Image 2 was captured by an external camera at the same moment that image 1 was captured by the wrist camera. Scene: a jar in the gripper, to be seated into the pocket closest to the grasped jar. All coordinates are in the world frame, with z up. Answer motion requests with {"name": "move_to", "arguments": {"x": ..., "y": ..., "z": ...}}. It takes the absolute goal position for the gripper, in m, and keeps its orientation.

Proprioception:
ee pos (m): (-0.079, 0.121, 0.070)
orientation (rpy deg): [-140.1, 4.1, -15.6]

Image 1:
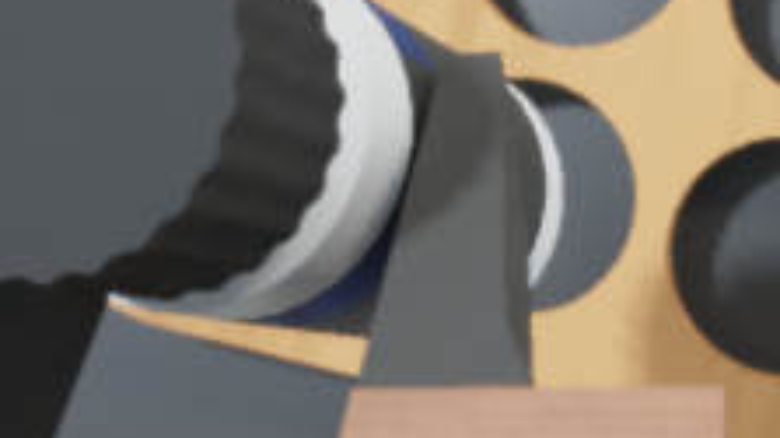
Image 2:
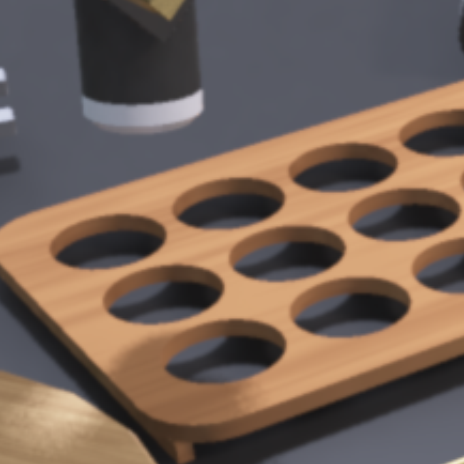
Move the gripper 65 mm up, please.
{"name": "move_to", "arguments": {"x": -0.079, "y": 0.121, "z": 0.135}}
